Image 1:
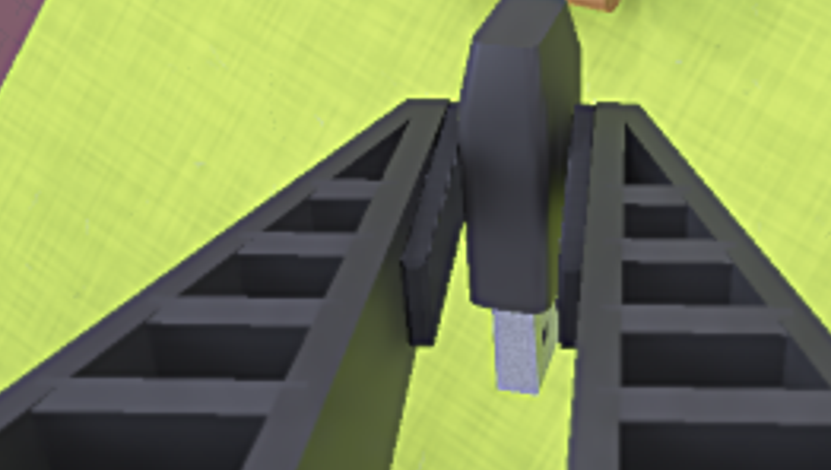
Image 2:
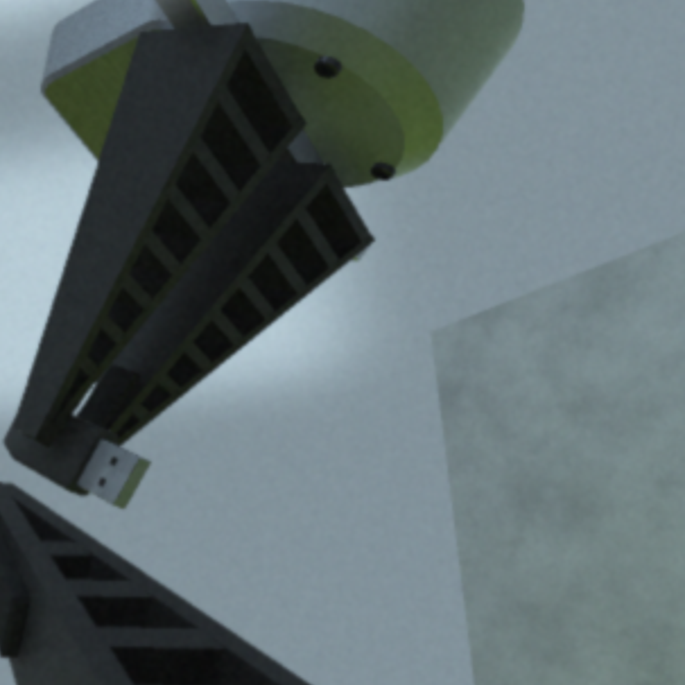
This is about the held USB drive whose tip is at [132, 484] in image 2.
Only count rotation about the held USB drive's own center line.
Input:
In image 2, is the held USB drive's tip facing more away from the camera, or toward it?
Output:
Toward

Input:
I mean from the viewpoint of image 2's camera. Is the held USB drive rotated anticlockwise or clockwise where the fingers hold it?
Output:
Anticlockwise

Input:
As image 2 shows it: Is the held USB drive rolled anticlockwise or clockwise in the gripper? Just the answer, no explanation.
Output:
Anticlockwise
